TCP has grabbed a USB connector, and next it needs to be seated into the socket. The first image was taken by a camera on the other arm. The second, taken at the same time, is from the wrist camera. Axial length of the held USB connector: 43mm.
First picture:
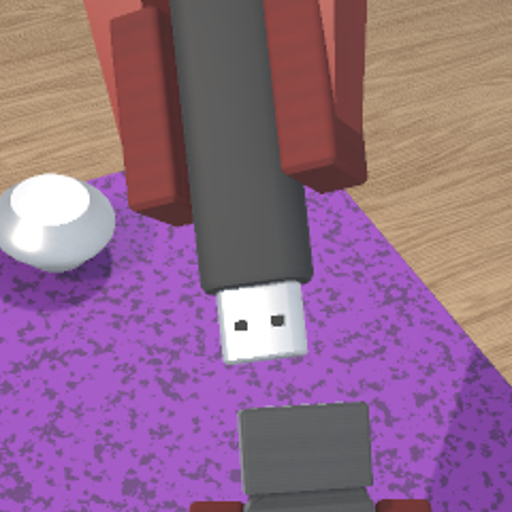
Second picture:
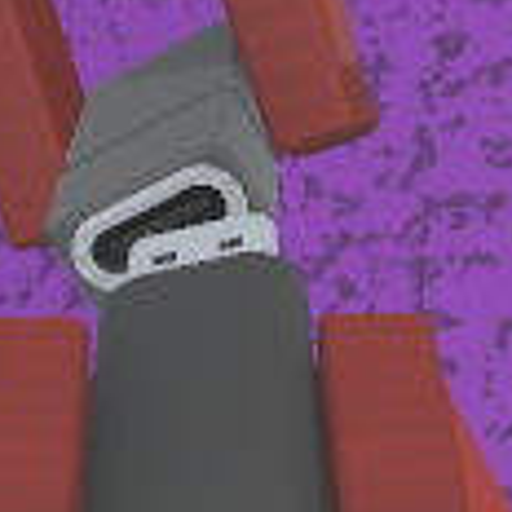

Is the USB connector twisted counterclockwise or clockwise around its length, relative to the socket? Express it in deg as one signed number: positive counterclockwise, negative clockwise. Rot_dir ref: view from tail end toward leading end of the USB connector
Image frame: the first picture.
-16
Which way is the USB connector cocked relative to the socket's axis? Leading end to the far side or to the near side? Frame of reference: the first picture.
near side
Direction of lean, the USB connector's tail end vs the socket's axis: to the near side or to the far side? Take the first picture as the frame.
far side
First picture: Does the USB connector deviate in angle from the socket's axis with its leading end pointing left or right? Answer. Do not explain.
right
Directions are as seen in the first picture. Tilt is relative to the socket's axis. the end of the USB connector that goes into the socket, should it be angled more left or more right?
left
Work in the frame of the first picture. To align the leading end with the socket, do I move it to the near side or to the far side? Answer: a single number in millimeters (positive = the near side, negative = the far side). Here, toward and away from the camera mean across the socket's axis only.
-0.1
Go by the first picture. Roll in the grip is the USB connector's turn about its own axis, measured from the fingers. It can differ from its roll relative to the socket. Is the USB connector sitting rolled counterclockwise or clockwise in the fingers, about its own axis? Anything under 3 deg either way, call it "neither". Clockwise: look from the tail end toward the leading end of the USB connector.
counterclockwise
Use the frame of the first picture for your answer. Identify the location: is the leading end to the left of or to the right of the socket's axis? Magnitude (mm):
left, 3.1 mm
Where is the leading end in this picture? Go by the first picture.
[265, 359]
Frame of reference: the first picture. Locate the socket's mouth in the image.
[301, 405]
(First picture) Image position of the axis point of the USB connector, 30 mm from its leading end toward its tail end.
[232, 49]
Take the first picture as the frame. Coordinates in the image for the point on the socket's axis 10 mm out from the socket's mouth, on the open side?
[294, 301]
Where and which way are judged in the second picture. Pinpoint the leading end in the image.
[202, 243]
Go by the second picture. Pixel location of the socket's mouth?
[158, 229]
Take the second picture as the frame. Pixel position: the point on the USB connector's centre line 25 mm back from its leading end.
[205, 500]
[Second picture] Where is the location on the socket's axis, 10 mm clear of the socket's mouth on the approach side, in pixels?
[143, 307]
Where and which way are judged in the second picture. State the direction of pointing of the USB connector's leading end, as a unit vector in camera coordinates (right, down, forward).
[0.00, -0.46, 0.89]
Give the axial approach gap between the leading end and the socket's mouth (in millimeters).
4.6 mm
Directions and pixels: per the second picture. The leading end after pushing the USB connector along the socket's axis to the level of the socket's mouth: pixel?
[207, 208]
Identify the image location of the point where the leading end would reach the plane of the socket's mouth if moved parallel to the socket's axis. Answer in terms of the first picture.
[268, 407]
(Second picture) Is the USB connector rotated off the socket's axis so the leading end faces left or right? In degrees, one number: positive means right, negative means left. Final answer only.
-4
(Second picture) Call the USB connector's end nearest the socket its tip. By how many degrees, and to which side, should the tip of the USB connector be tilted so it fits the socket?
4° to the right
